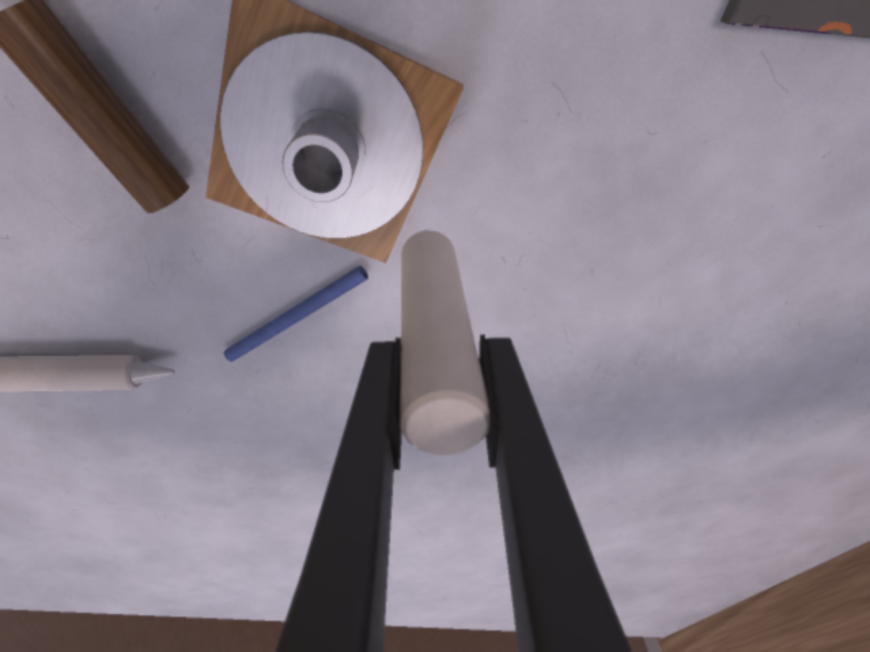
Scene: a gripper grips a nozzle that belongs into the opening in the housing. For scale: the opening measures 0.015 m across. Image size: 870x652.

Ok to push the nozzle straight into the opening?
Not yet. Swing the nozzle's rear end 6° further from the camera, pivoting on its tip. Move the nozzle 37 mm to the left and 11 mm nearer to the camera. Then guide it straight in.

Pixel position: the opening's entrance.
(317, 169)

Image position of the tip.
(425, 232)

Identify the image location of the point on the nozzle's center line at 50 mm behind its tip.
(434, 316)

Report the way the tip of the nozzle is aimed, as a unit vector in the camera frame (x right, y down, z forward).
[-0.04, -0.57, 0.82]

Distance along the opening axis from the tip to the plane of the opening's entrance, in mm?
2 mm
